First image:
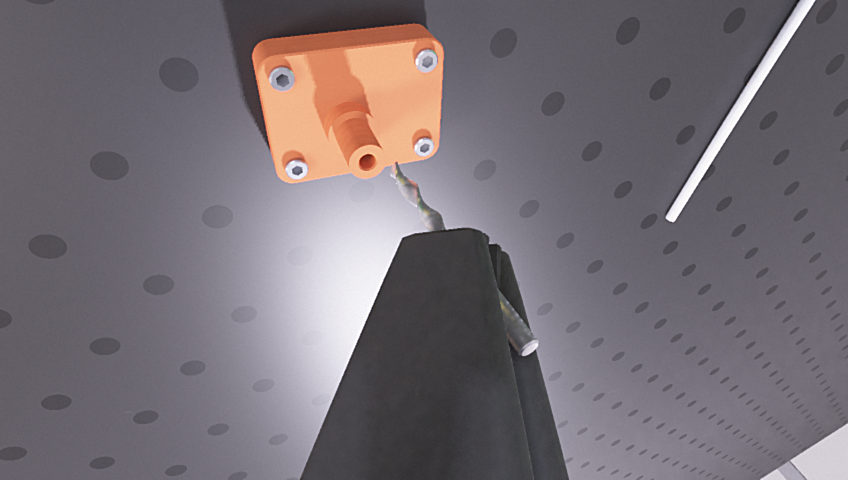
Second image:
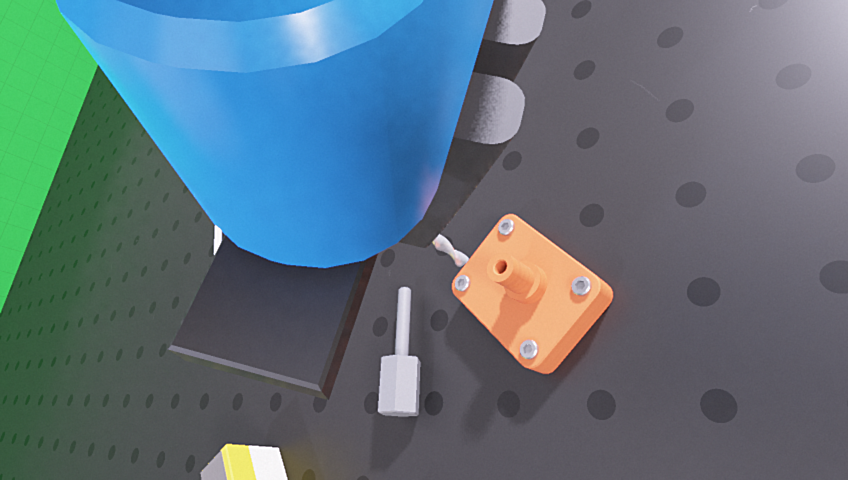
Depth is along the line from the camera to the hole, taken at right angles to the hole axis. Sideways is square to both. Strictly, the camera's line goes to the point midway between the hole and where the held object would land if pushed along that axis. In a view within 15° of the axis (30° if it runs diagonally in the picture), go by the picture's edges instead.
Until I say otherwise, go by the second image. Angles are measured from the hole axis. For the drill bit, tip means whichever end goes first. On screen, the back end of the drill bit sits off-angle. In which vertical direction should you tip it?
Down

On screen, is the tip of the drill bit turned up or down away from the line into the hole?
down

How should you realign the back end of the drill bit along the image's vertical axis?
Tilt it down

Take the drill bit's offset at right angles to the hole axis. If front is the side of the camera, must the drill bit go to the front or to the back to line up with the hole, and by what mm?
To the front, 3.9 mm.

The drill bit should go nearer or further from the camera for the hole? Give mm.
Nearer, 3.9 mm.

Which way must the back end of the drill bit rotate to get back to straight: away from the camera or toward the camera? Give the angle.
Toward the camera, 7°

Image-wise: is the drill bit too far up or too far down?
Too far down

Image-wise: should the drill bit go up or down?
Up
